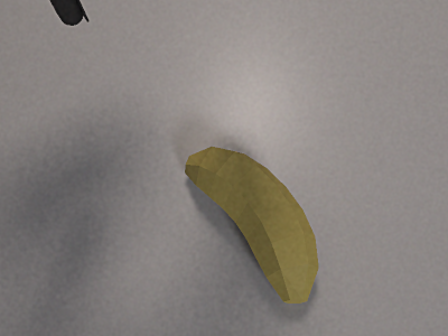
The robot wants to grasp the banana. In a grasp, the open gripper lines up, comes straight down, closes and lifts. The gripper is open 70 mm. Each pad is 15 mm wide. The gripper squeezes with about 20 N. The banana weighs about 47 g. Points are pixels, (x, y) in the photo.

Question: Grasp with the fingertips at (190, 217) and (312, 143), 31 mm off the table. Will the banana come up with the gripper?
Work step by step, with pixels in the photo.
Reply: Way in: clear.
Between the pads: nothing. They close 3 mm short of it.
Answer: No
